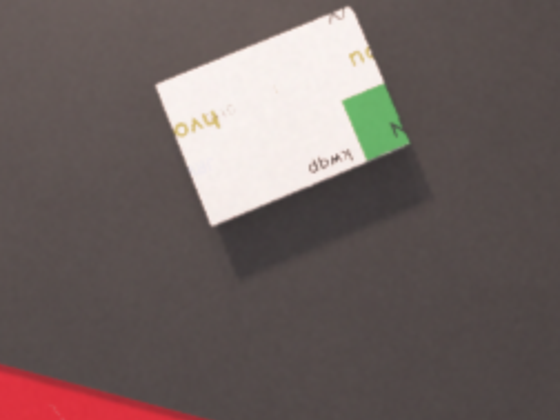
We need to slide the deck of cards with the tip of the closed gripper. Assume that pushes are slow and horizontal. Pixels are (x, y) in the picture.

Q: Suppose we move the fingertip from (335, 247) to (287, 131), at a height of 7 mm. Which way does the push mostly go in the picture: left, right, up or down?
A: up

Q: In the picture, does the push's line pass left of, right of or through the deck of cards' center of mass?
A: Through it

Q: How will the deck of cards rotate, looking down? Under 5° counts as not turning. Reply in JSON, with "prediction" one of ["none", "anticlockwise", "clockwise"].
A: {"prediction": "none"}
